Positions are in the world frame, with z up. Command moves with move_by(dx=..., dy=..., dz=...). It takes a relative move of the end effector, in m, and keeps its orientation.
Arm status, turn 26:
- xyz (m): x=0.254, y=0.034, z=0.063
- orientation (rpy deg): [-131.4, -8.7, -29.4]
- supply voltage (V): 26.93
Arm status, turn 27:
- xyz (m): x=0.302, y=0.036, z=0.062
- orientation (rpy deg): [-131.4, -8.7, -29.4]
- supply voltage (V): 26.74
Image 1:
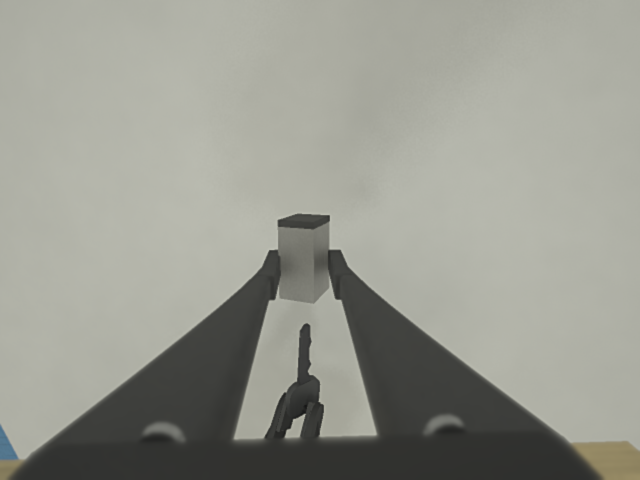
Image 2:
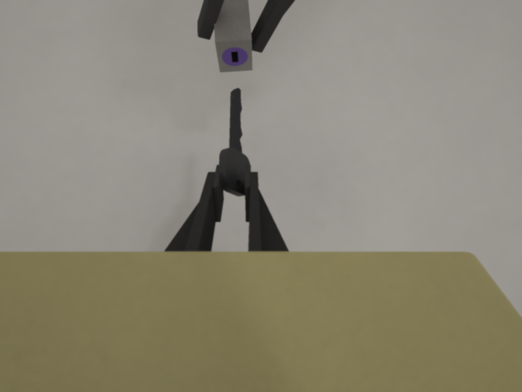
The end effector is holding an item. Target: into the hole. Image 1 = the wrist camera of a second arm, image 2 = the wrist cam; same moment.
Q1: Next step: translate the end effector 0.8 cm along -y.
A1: move_by(dx=0.000, dy=-0.008, dz=0.000)
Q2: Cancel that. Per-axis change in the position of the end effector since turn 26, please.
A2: x=0.048, y=0.002, z=-0.001
